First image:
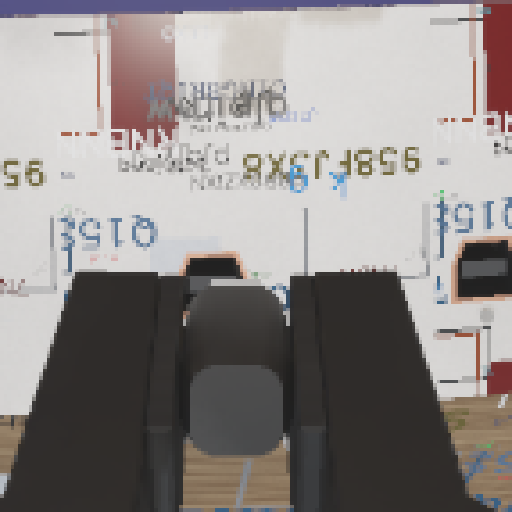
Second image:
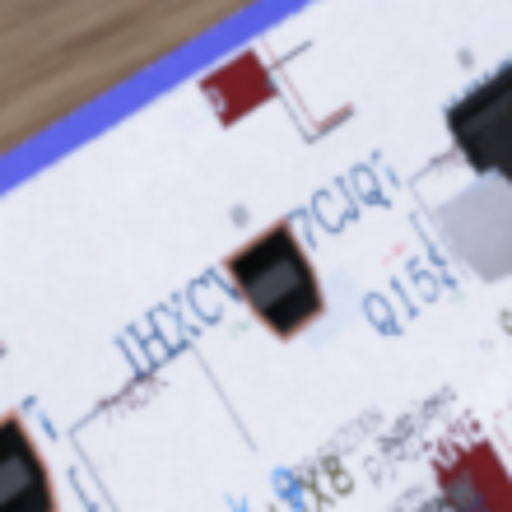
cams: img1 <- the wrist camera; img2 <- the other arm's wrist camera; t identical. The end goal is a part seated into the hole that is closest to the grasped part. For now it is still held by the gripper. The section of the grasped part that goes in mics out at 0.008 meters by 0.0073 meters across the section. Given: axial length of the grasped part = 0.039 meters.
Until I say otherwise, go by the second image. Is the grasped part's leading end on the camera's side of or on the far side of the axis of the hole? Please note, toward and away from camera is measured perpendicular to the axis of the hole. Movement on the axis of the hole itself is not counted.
Camera's side

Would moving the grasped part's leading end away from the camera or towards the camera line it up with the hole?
Away

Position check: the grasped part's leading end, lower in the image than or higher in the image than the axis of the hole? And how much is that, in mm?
3.0 mm lower

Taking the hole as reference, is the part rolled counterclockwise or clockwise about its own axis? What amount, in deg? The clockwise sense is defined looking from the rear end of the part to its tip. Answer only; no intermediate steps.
2° clockwise
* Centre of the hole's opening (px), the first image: (212, 284)
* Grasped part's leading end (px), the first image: (236, 308)
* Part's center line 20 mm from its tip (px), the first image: (236, 354)
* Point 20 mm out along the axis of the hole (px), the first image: (217, 323)
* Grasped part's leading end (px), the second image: (478, 233)
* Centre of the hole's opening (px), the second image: (279, 282)
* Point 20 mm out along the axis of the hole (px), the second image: (441, 207)
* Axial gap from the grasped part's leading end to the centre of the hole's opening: 23.8 mm
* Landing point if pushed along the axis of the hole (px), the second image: (281, 321)
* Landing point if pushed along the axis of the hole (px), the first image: (228, 264)

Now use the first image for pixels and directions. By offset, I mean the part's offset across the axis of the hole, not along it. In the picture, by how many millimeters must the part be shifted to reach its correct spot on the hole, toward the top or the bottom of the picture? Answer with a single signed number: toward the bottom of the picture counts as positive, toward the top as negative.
+2.8 mm

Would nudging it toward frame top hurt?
Yes

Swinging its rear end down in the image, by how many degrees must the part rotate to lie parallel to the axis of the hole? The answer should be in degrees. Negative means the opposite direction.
1
